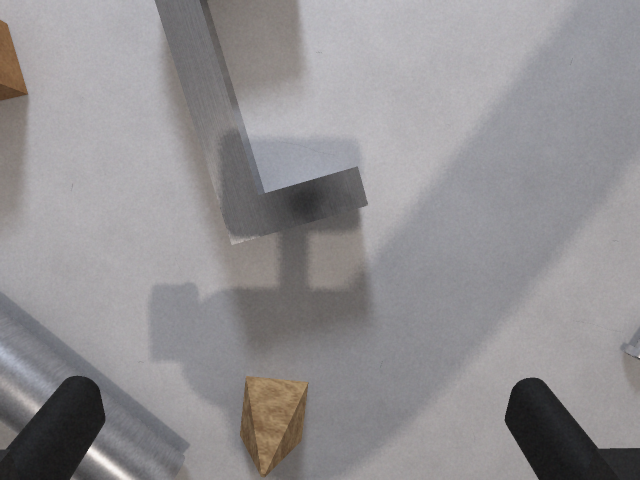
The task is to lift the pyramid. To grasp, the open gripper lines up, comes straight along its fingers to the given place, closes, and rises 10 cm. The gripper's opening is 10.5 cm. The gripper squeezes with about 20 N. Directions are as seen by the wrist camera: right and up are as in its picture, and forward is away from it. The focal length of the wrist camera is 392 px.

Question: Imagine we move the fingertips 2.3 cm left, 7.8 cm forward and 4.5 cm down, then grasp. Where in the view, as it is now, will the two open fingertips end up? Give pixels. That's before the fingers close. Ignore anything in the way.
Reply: (149, 428) and (377, 428)

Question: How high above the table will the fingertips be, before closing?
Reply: 3.5 cm

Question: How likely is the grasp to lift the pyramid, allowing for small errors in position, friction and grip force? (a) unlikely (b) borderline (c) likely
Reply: b
